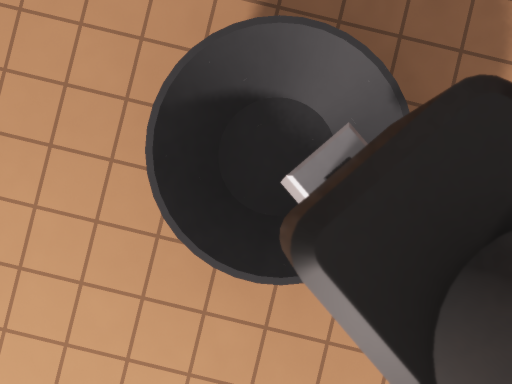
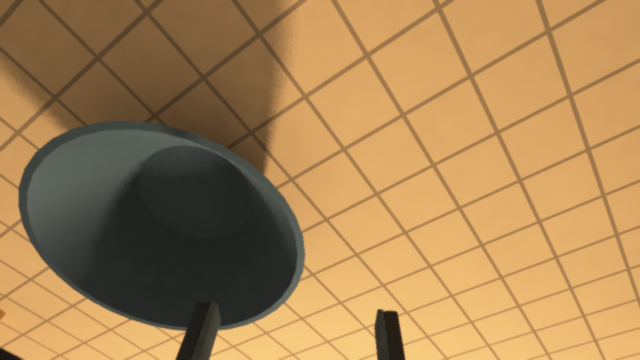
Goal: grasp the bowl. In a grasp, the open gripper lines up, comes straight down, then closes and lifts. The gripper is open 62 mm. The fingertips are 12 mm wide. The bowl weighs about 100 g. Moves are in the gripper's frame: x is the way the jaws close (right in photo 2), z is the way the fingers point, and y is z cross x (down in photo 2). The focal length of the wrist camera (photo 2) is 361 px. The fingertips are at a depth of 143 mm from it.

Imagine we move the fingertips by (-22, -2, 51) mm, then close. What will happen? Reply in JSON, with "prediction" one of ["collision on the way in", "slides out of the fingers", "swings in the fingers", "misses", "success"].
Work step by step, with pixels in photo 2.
Open fingertips: (203, 221) and (324, 225)
Their height above the table: 23 mm
Way in: clear.
The fingers overlap it by 22 mm from their tips.
Width at the pads: 19 mm
Once gripped, the pads press on it about 20° from head-on.
Weight: about 100 g
Center of mass: (186, 213), 55 mm horizontally from the middle of where it's gripped
That's more twist than the pads can resist.
Answer: {"prediction": "swings in the fingers"}

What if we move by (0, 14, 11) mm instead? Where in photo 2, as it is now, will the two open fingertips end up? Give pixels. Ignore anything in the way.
(230, 308) and (369, 314)

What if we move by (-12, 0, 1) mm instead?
(188, 308) and (344, 315)

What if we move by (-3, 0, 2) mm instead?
(212, 307) and (366, 313)

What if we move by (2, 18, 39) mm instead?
(248, 269) and (369, 274)
